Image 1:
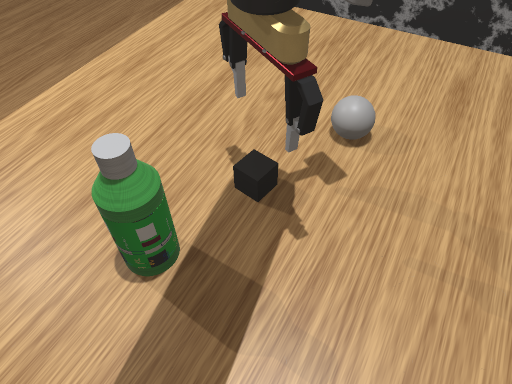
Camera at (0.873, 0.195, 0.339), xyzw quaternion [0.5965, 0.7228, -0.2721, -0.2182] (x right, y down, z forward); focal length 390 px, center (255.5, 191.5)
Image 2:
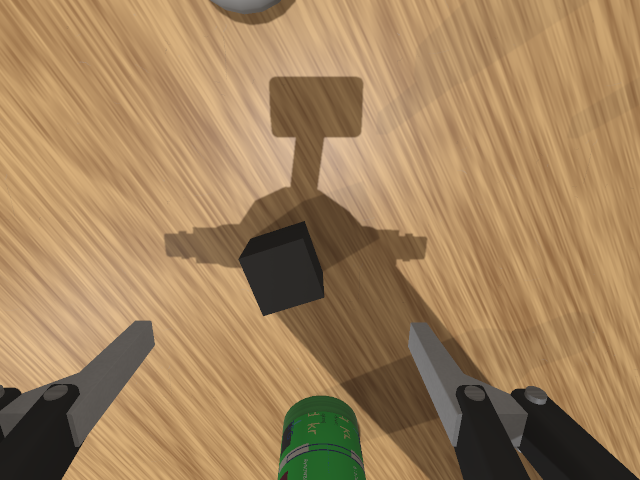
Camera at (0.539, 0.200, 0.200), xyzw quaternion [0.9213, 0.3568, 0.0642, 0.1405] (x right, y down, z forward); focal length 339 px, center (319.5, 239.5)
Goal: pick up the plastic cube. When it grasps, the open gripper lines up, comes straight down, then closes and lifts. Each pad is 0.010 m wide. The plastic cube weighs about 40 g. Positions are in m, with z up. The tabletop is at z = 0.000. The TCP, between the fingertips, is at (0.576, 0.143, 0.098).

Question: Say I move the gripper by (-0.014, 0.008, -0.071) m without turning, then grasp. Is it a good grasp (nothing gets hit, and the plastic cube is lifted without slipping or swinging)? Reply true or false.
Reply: false
